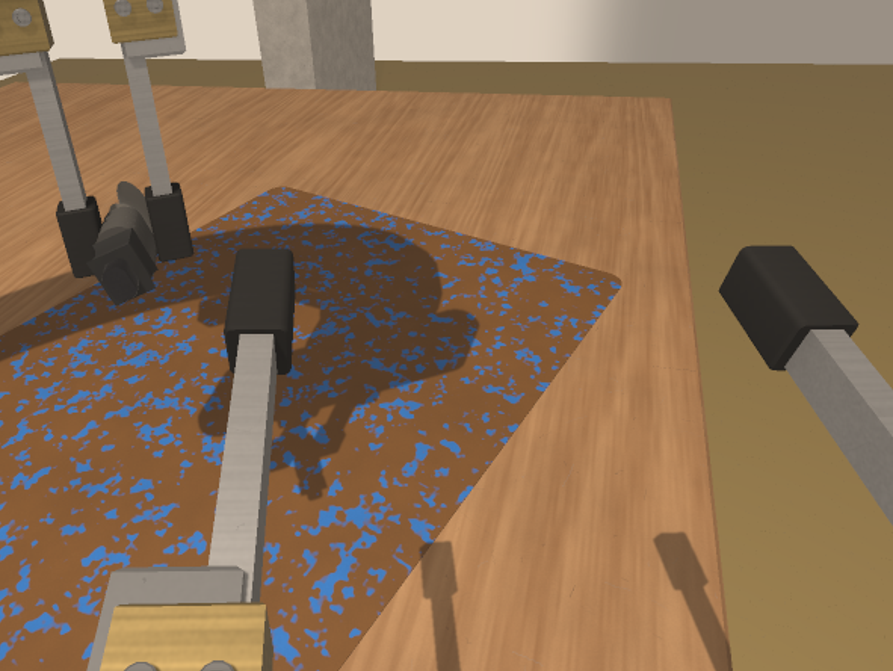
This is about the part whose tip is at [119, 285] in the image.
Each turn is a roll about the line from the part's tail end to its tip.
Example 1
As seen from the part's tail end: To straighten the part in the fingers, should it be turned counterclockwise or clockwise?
counterclockwise
